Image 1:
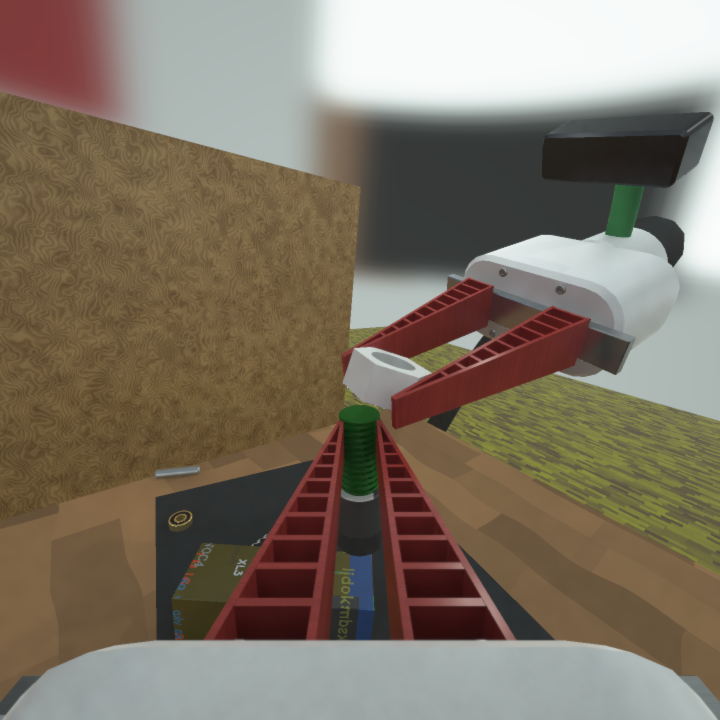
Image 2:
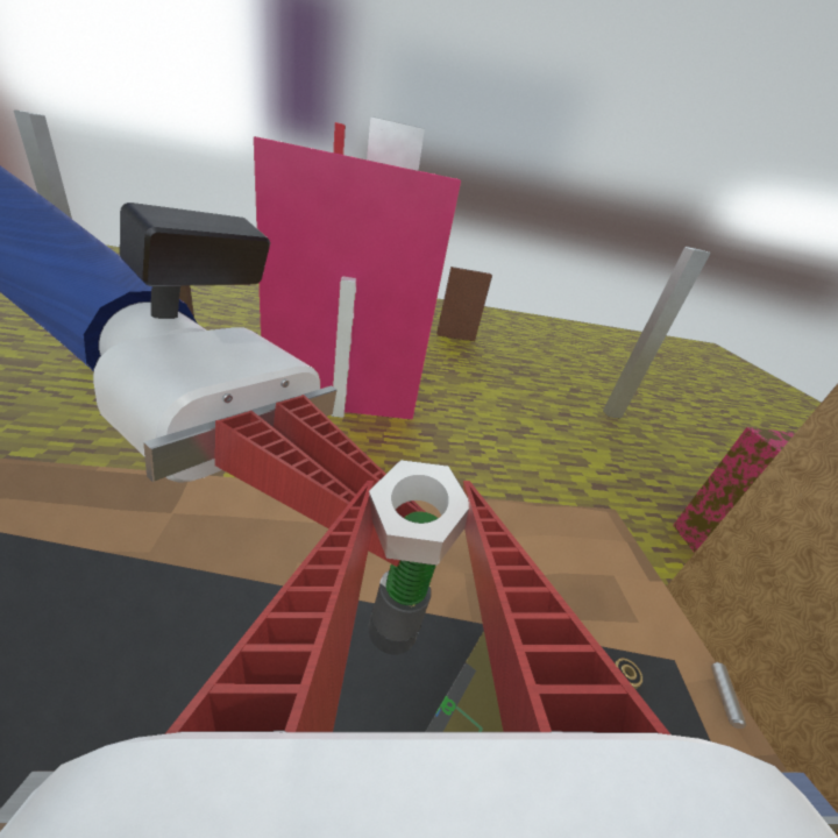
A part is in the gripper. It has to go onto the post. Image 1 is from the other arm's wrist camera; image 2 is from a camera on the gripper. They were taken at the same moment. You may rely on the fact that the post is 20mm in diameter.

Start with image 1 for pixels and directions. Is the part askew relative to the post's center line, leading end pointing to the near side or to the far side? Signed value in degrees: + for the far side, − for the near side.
-2.6

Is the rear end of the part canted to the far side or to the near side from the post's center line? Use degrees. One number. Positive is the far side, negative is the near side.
2.6

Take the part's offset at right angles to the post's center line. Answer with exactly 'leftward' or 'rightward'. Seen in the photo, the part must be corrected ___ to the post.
leftward

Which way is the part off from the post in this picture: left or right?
right

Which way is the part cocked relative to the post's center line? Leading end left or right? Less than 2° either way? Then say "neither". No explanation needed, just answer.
Left

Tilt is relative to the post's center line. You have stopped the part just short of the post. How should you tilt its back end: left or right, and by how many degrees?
Left, 18.1°

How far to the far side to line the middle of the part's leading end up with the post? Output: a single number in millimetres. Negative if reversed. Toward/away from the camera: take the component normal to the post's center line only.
-0.5

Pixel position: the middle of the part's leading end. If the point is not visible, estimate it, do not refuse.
(380, 394)

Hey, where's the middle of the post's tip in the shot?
(359, 412)

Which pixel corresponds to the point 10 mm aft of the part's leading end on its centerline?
(388, 375)

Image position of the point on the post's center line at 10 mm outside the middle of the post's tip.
(359, 392)

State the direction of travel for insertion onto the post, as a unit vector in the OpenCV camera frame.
[0.00, 0.96, 0.28]

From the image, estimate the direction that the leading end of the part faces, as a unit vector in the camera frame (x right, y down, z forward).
[-0.31, 0.92, 0.24]

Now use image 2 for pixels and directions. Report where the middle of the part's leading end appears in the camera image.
(417, 522)

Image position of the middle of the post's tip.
(425, 526)

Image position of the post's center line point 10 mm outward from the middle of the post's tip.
(430, 508)

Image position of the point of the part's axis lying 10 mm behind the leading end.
(418, 508)

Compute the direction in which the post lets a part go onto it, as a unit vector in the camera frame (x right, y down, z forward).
[-0.22, 0.86, 0.46]

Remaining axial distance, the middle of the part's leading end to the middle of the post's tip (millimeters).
8.9 mm

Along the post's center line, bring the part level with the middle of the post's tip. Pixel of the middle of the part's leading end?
(412, 539)

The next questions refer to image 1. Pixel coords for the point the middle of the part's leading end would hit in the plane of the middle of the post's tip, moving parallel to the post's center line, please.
(380, 412)

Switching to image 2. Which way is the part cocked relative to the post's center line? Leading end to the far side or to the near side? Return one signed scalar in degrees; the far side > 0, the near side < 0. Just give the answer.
17.6

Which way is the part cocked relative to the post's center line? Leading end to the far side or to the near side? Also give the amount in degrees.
17.6° to the far side
